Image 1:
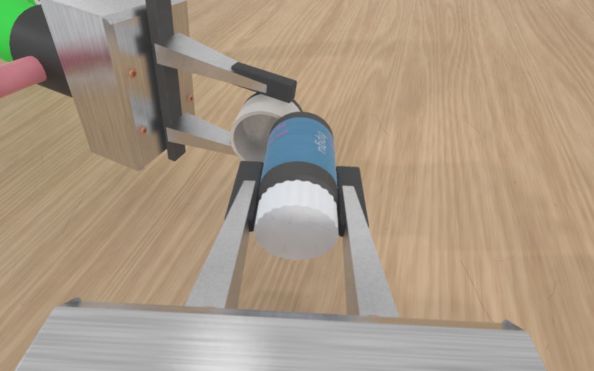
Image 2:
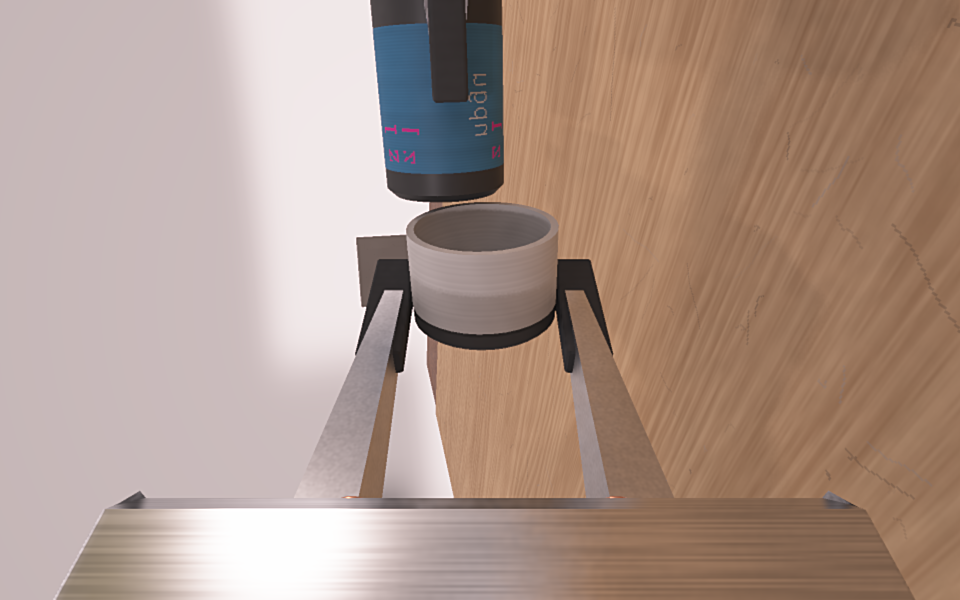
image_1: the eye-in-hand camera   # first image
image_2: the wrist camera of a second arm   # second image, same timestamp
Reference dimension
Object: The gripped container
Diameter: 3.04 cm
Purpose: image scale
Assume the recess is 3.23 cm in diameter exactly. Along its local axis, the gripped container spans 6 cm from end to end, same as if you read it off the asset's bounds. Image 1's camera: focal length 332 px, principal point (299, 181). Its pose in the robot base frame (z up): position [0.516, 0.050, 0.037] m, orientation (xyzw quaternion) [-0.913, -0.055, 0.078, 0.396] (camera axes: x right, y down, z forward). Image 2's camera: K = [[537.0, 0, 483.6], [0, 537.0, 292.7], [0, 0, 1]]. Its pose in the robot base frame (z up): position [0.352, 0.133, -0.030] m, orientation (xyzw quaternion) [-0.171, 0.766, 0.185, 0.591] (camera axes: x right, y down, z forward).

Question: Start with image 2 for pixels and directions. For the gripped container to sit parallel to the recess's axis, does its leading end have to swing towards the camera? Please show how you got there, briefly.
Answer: If it were straight, the gripped container would be seen about 74° from end-on
It's seen about 79° from end-on
Its back end leans 79 - 74 = 5° away from the camera, so its leading end points towards the camera
Final answer: no
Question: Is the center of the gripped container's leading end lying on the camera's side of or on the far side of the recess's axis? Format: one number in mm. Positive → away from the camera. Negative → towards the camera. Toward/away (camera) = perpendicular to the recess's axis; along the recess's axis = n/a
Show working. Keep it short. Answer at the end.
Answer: Image 2: leading end at (446, 191), recess at (482, 225)
Image 1: leading end at (301, 137), recess at (264, 143)
Let g be the gap along the axis, d the offset away from image 2's camera, and s the offset to the right in image 2
s ≈ -8.6 mm
In image 2 it looks 9.0 mm out along the axis: 0.94 g + 0.34 d + 0.01 s = 9.0
In image 1 it looks 15.5 mm across the axis (right is positive): 0.97 d + 0.24 s = 15.5
Solving: g = 3.1 mm, d = 18.1 mm
Final answer: 18.1
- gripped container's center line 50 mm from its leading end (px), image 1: (297, 213)
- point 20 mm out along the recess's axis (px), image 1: (256, 167)
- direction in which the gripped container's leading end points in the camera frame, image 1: [0.03, -0.65, 0.76]
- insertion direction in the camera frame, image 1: [0.12, -0.64, 0.76]
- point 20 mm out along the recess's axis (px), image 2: (479, 138)
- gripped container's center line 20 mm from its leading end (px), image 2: (442, 111)
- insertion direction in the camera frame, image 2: [0.03, 0.89, 0.46]
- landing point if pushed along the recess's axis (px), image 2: (446, 203)
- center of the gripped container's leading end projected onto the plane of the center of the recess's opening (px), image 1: (302, 134)
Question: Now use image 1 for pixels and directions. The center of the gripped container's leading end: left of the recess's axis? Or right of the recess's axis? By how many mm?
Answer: right, 16.5 mm
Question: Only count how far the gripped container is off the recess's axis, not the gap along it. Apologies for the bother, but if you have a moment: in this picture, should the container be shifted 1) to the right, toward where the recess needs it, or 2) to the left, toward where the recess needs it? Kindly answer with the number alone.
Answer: 2
